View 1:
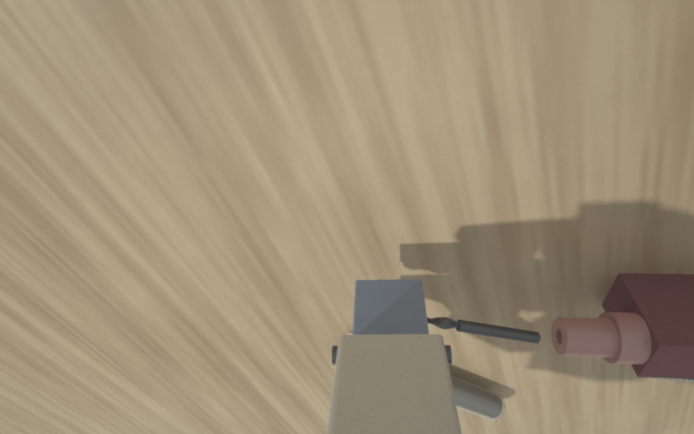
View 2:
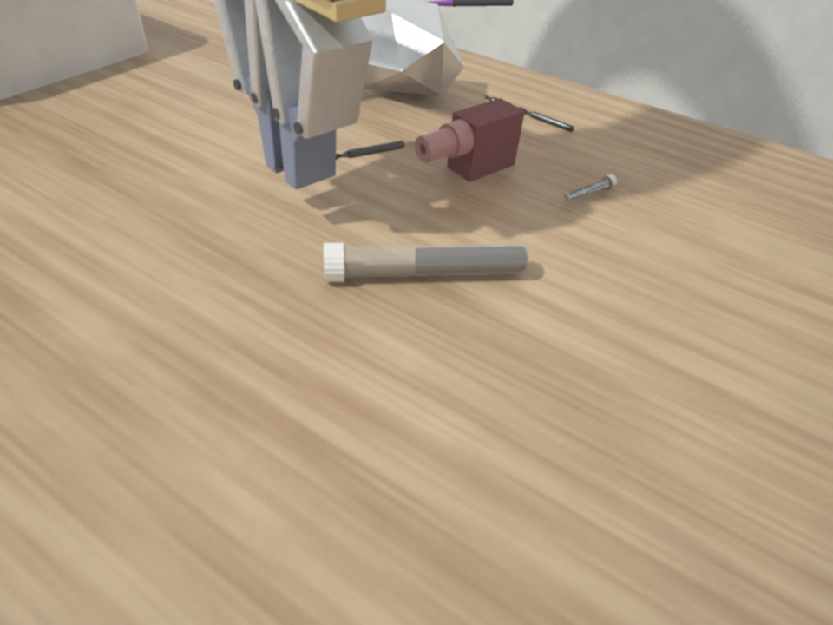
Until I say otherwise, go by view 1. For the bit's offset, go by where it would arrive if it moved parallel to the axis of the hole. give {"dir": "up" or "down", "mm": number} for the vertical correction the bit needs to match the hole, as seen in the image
{"dir": "up", "mm": 0.7}

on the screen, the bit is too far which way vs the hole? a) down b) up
a

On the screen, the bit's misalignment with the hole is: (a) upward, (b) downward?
(b) downward

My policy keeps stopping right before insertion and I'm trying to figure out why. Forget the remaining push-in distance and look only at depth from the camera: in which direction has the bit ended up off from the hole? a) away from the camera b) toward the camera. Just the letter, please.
b

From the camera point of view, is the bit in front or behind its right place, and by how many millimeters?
In front, 5.2 mm

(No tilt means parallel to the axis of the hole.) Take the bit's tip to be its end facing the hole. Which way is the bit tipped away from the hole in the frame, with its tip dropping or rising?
dropping

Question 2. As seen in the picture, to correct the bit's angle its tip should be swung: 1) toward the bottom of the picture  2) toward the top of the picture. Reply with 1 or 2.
2

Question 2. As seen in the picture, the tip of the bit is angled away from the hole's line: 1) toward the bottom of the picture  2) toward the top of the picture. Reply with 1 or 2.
1

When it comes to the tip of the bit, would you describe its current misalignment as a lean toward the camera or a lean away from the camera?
Away

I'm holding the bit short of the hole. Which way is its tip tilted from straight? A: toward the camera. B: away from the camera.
B

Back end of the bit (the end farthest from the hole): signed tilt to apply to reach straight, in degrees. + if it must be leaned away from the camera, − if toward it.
9.6°
